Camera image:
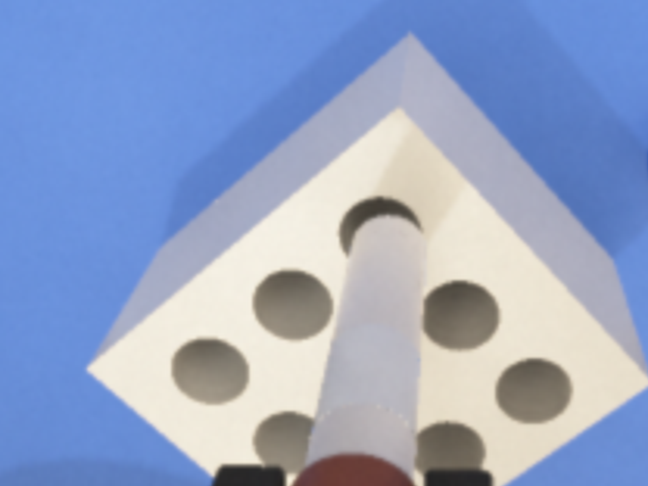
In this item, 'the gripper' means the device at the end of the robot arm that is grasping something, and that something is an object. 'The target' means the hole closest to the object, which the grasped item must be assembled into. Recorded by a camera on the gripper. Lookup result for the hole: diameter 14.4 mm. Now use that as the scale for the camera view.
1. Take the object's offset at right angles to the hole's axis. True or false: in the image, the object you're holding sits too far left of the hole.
False

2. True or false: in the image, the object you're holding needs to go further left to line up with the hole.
True

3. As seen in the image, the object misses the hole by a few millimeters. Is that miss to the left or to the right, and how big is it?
To the right, 2 mm
